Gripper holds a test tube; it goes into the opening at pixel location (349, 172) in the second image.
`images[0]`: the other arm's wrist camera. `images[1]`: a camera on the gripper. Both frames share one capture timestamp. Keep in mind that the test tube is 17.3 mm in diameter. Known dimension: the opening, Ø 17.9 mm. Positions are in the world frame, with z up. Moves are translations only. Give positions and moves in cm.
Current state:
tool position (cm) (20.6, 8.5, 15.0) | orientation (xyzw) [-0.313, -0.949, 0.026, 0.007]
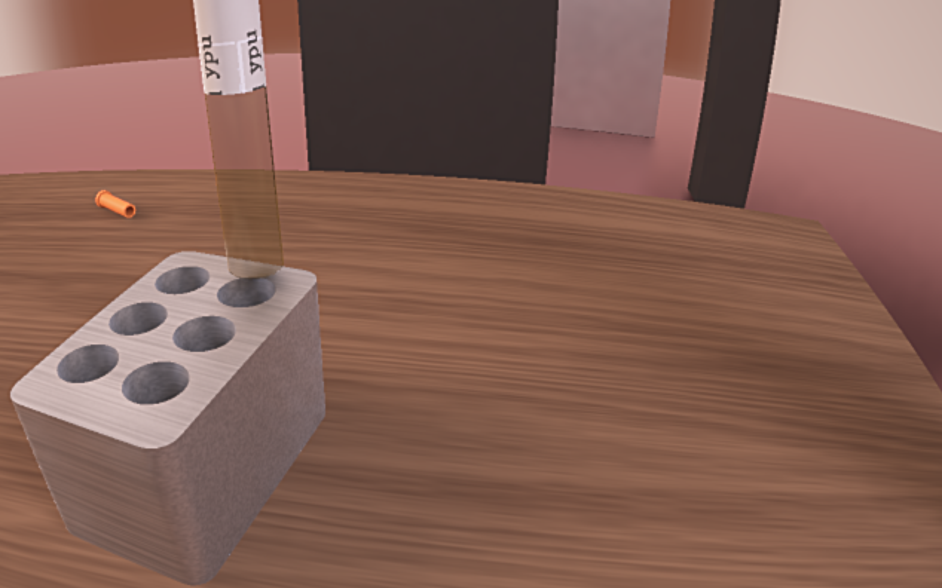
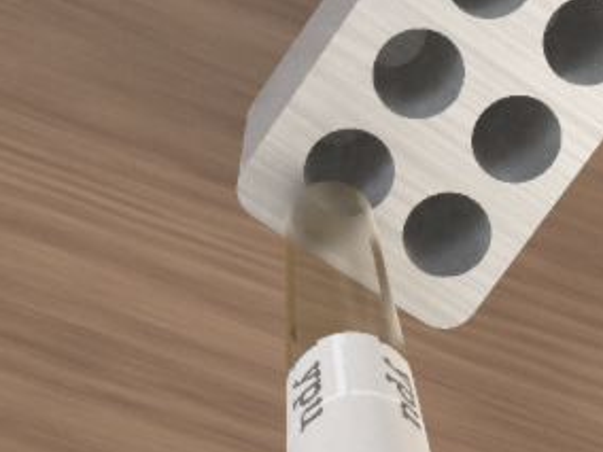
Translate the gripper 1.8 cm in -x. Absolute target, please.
(18.8, 8.5, 15.0)
